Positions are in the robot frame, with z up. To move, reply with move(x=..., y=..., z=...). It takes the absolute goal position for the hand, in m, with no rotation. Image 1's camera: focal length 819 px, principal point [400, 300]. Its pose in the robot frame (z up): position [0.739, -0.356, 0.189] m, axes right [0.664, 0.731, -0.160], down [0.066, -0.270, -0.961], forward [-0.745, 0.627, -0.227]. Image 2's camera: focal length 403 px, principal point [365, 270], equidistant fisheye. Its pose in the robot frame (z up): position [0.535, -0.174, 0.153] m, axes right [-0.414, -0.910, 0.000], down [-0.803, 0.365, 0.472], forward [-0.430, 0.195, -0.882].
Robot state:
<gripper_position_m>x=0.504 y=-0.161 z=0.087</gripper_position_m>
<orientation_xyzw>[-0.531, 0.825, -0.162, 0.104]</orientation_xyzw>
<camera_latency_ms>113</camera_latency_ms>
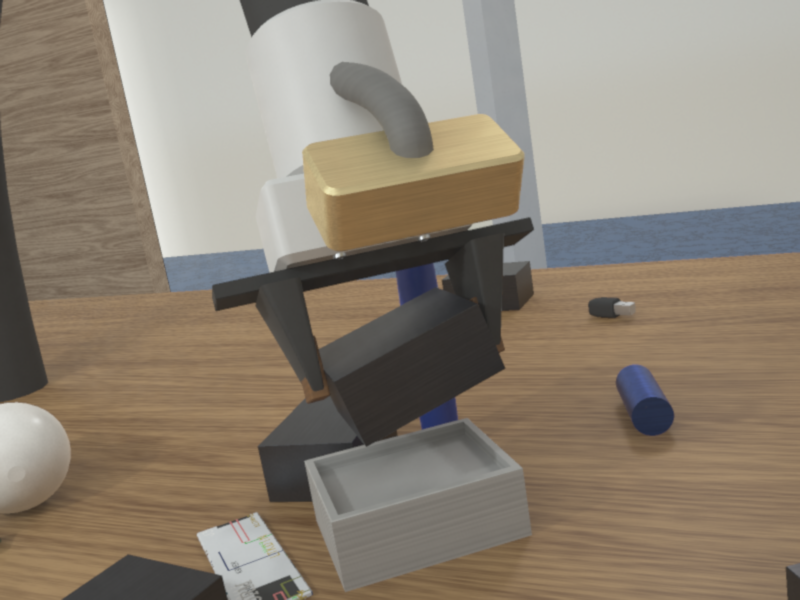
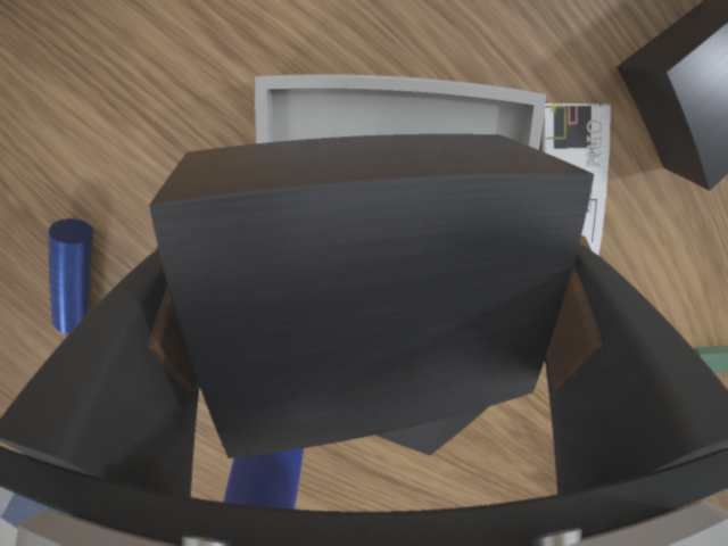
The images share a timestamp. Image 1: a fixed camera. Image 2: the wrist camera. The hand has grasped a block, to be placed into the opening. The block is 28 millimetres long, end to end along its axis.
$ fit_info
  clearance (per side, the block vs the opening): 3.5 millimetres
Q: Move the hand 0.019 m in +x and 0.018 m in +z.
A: move(x=0.523, y=-0.161, z=0.105)
